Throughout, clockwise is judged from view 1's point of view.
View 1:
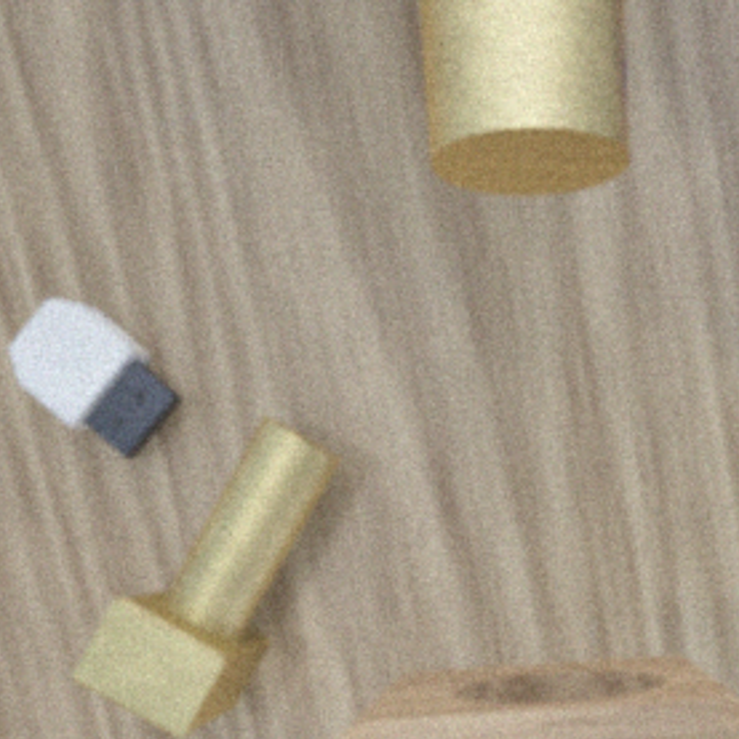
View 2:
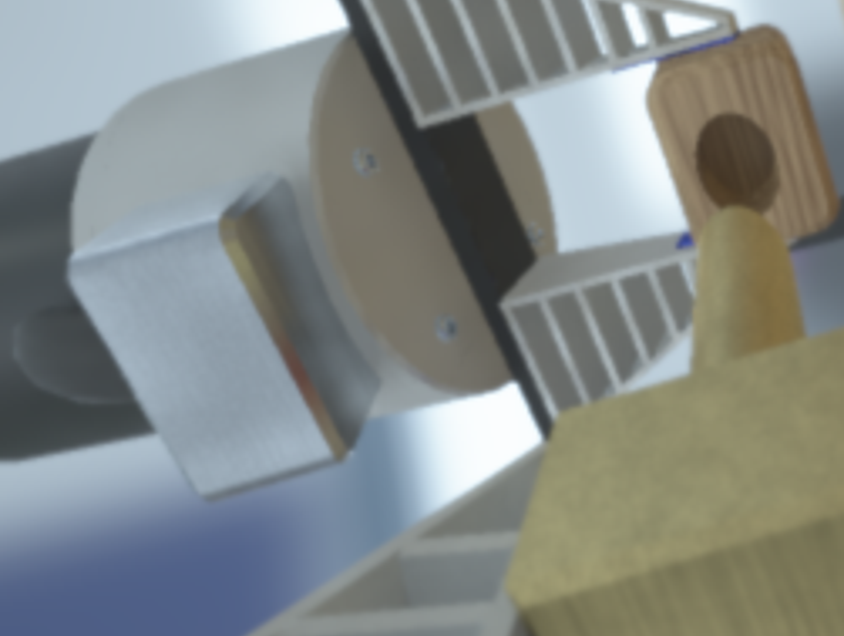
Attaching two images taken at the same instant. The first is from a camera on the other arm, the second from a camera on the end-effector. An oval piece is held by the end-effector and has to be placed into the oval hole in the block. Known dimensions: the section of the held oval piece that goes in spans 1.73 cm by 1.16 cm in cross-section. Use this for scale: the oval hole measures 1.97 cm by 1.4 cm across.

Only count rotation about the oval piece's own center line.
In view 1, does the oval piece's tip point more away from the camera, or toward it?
Toward
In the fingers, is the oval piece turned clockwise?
Yes
